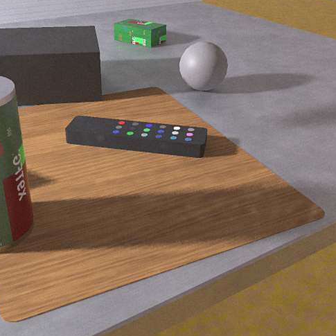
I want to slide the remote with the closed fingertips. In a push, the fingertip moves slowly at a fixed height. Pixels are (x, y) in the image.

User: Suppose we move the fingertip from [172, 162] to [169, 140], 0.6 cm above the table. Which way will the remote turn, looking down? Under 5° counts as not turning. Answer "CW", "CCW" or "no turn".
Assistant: CCW
